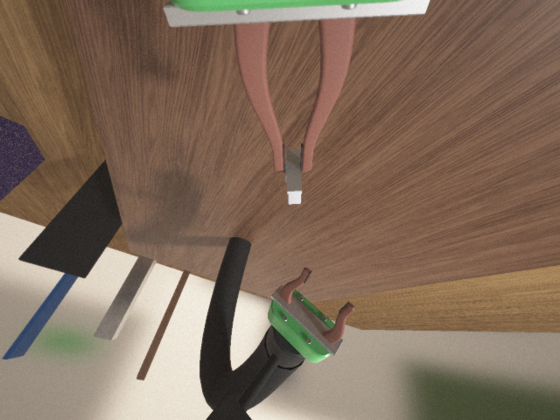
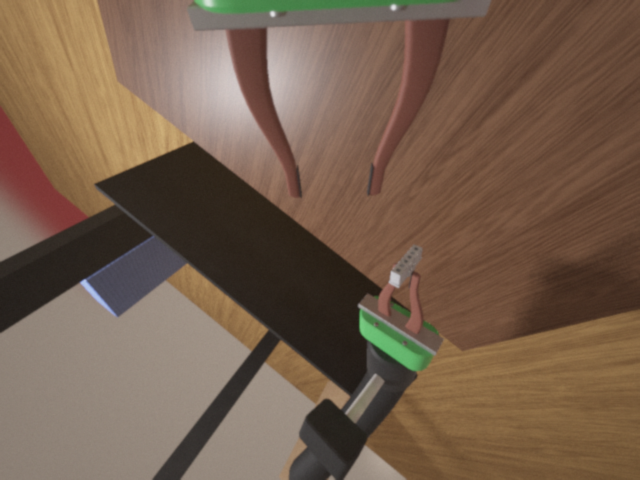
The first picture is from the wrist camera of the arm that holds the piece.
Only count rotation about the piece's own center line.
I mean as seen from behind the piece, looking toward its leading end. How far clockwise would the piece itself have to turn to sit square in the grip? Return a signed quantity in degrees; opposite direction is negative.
0
